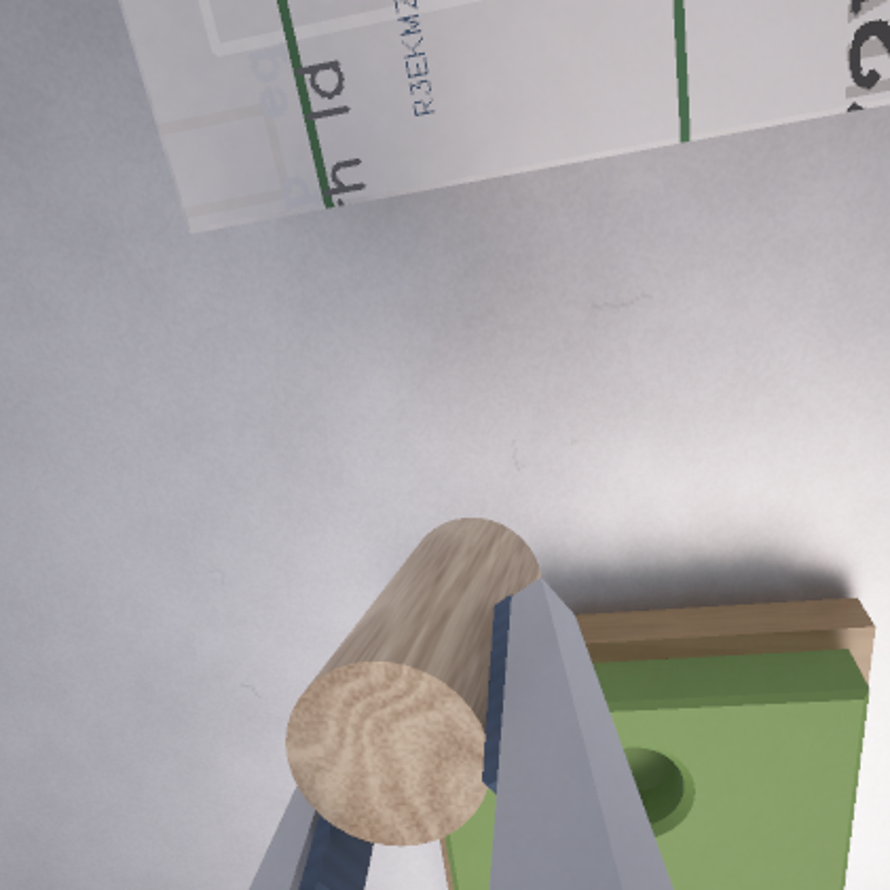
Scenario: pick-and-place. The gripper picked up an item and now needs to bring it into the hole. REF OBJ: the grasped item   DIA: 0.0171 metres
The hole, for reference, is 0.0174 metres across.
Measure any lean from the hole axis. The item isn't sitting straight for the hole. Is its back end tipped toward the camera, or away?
Toward
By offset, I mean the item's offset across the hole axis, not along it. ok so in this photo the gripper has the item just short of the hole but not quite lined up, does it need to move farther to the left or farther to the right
farther to the right
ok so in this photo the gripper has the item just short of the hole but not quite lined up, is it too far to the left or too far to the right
too far to the left
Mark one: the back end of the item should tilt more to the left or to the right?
right
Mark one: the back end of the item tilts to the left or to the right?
left
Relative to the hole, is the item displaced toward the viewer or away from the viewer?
Toward the viewer
